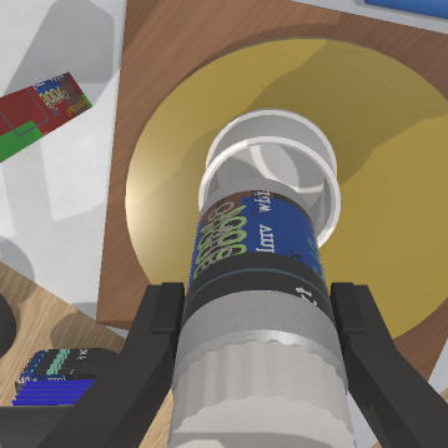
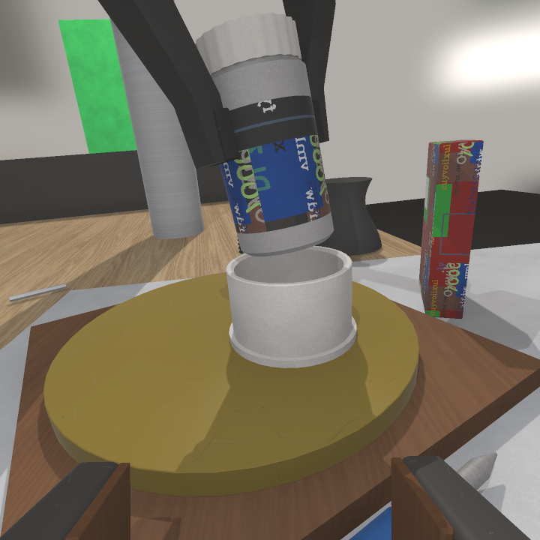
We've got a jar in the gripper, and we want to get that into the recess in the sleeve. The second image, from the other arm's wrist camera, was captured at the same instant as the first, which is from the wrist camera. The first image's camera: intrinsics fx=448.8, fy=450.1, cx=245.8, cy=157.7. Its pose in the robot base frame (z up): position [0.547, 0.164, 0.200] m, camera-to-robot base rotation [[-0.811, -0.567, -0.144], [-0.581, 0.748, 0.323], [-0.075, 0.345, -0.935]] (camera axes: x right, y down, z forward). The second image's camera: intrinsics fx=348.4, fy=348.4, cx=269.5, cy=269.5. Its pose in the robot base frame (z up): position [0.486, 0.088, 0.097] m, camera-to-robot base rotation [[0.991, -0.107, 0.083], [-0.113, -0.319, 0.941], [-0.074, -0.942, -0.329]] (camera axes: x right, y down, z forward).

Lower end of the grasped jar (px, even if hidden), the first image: [255, 223]
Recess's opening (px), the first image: [268, 204]
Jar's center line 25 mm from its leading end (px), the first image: [256, 272]
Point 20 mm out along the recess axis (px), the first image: [266, 232]
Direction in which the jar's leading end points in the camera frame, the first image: [0.00, -0.47, 0.88]
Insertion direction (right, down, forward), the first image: [0.08, -0.35, 0.94]
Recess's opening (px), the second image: [288, 261]
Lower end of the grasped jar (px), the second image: [287, 242]
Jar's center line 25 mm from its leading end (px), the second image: [275, 184]
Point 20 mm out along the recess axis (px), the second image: [285, 214]
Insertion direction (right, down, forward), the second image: [0.07, 0.94, 0.33]
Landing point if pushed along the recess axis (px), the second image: [288, 257]
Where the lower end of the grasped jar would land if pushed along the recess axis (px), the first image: [255, 215]
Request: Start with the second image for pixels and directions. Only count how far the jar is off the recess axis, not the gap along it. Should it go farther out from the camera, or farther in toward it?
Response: Farther in toward the camera, 6.4 mm.
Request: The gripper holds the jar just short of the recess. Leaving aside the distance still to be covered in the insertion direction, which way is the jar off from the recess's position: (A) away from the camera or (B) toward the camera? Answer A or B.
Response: A
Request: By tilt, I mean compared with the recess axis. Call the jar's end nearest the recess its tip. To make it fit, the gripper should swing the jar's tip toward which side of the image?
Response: Left
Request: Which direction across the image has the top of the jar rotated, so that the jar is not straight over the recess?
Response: Left
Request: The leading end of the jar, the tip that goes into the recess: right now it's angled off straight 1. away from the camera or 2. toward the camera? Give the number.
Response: 2
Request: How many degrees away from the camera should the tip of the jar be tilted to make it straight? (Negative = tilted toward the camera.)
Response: 3°
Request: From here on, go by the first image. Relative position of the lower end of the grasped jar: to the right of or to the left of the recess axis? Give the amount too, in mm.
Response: 4.3 mm left
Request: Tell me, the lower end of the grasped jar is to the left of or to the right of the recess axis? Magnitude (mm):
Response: 4.3 mm left
